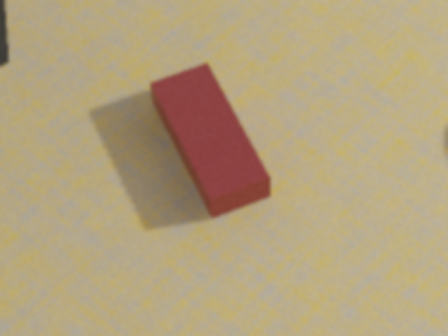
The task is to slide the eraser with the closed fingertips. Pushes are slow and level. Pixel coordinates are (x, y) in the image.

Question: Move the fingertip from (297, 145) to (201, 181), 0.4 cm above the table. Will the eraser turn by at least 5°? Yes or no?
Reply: Yes
